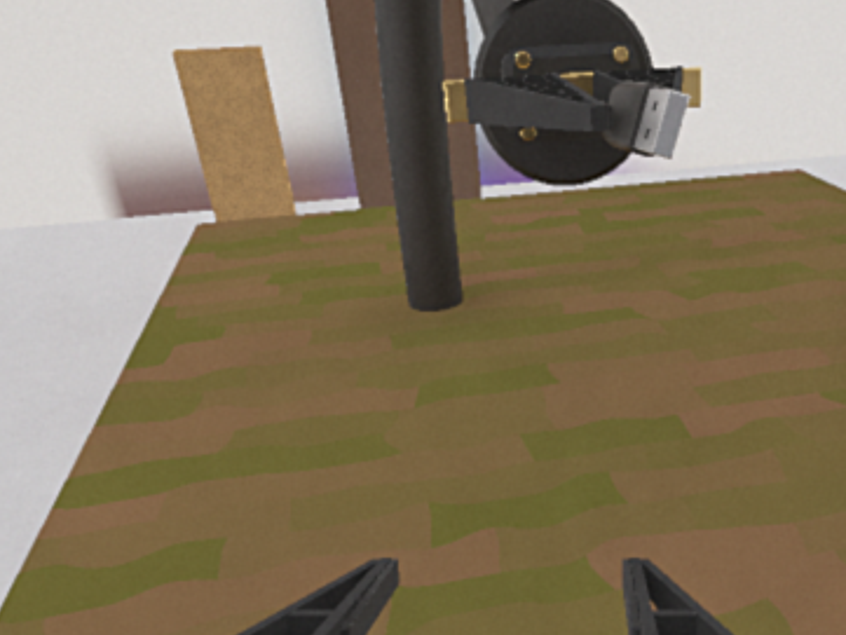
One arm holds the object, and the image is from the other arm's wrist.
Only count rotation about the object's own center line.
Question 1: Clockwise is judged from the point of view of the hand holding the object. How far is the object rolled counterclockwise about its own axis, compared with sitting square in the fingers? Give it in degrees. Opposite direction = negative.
19
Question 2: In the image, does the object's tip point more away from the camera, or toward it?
toward
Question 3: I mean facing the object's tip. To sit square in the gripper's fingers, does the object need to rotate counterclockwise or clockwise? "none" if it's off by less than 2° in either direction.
counterclockwise
